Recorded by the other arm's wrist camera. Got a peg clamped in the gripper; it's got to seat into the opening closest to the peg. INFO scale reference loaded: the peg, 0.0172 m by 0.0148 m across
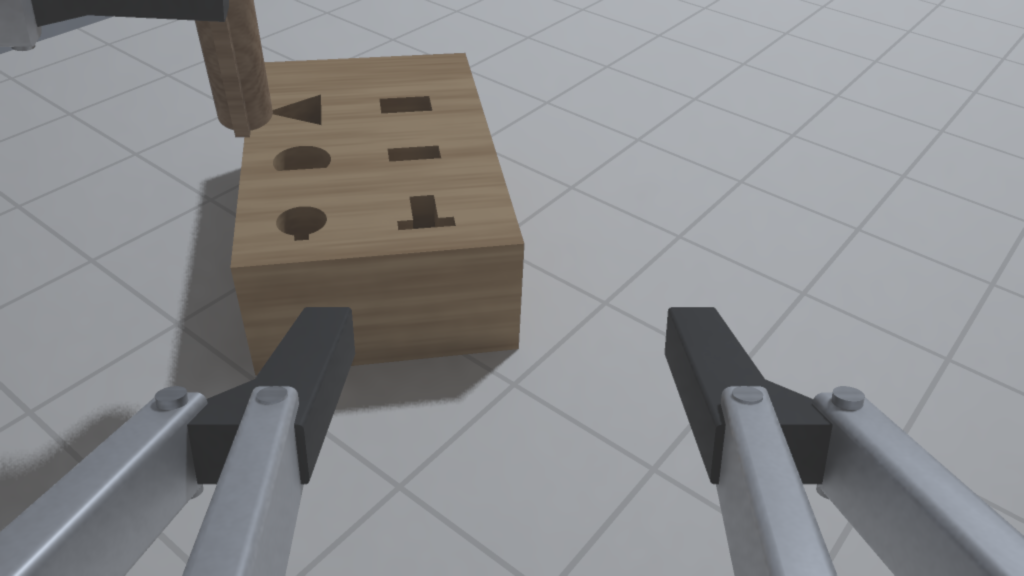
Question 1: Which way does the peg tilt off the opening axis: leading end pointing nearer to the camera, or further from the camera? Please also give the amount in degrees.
Further, 12 degrees

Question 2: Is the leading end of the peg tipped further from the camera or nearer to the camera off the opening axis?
Further

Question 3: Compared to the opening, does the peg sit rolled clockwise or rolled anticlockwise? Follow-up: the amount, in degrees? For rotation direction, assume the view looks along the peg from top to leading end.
Clockwise, 3 degrees

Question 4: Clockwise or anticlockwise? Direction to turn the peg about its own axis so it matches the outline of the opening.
Anticlockwise
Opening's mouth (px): (301, 220)
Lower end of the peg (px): (245, 114)
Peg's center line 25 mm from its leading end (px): (229, 37)
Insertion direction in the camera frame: [-0.03, 0.76, 0.65]
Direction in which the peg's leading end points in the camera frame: [-0.08, 0.61, 0.79]
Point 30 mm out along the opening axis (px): (288, 134)
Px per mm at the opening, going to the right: 3.4
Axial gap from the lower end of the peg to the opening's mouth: 37.0 mm
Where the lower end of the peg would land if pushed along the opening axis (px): (265, 222)
